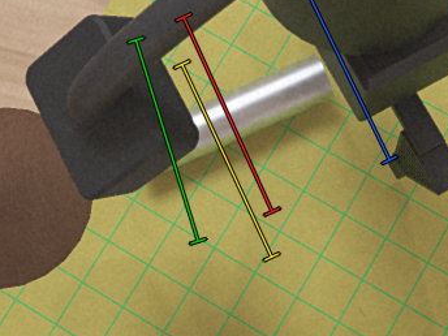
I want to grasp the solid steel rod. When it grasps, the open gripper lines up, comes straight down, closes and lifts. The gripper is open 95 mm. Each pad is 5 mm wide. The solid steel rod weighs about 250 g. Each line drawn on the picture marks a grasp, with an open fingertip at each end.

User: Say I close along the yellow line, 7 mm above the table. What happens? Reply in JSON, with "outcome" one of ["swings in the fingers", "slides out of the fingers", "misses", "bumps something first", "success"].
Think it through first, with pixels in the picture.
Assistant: Open fingertips: (181, 64) and (271, 256)
Way in: clear.
The fingers overlap it by 14 mm from their tips.
Width at the pads: 22 mm
Once gripped, the pads press on it about 10° from head-on.
Weight: about 250 g
Center of mass: (230, 117), 10 mm horizontally from the middle of where it's gripped
The pads can hold that.
Answer: {"outcome": "success"}
